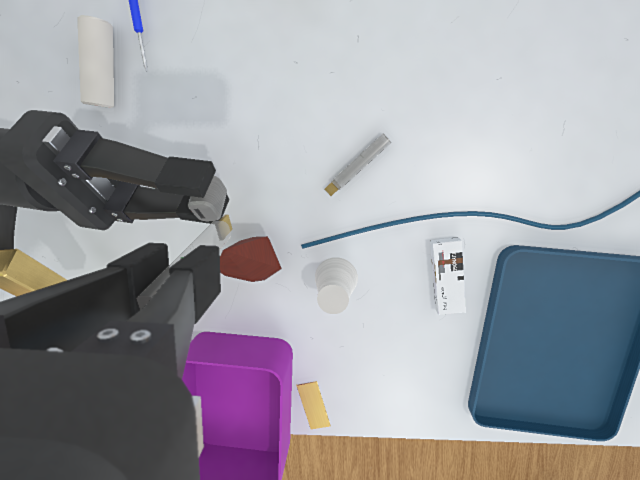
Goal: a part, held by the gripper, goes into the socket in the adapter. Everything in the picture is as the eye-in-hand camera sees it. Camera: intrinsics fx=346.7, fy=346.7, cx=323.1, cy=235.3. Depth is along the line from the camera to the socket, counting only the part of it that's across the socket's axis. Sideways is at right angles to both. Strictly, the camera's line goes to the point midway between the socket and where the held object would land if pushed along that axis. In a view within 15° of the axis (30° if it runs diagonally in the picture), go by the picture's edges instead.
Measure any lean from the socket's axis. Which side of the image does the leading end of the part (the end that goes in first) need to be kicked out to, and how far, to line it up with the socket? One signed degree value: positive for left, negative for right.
18°
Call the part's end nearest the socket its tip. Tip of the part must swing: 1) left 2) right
1
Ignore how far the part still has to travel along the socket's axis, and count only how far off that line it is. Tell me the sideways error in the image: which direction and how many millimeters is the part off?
Right, 19.0 mm
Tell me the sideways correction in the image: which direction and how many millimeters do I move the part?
Left, 19.0 mm
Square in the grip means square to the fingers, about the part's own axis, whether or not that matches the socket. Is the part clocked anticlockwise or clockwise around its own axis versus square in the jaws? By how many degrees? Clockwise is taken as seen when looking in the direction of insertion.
9° anticlockwise
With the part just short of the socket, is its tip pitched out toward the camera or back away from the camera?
Back away from the camera
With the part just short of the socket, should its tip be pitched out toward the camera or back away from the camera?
Out toward the camera
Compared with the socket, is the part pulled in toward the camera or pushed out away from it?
Pulled in
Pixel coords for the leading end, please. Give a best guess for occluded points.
(229,221)
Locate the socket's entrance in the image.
(199,213)
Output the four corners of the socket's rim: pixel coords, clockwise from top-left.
(193,208), (198,208), (205,218), (201,218)
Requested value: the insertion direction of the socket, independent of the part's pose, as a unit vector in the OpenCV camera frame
[0.05, -0.85, 0.52]
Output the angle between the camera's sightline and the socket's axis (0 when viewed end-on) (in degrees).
58
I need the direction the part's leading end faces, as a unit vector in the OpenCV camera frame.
[0.19, -0.49, 0.85]
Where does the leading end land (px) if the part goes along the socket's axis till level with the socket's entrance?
(235,196)
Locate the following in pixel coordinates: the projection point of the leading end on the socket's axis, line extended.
(192,237)
